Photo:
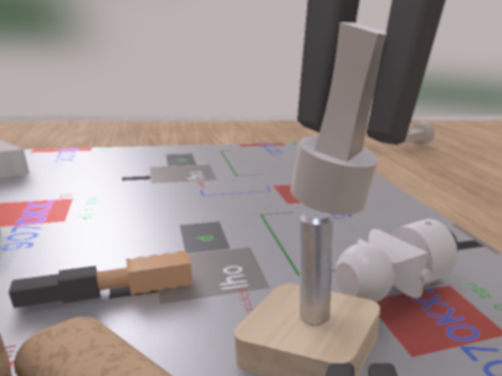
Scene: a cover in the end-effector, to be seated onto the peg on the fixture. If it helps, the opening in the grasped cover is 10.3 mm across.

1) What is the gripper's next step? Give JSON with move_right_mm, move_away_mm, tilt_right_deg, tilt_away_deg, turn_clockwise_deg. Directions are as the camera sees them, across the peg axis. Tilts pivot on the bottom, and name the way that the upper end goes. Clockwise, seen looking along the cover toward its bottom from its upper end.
{"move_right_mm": -3.1, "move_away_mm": 2.3, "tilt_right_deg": -10, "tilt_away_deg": 5, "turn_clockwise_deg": 0}
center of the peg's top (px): [316, 214]
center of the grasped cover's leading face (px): [328, 197]
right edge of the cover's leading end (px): [365, 204]
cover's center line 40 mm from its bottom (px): [364, 39]
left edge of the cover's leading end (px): [290, 189]
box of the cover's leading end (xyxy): [290, 181, 365, 215]
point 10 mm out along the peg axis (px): [317, 179]
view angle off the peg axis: 69°
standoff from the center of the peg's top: 6 mm
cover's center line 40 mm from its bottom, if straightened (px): [333, 33]
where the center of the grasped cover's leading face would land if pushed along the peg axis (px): [328, 217]
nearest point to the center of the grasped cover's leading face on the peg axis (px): [317, 194]
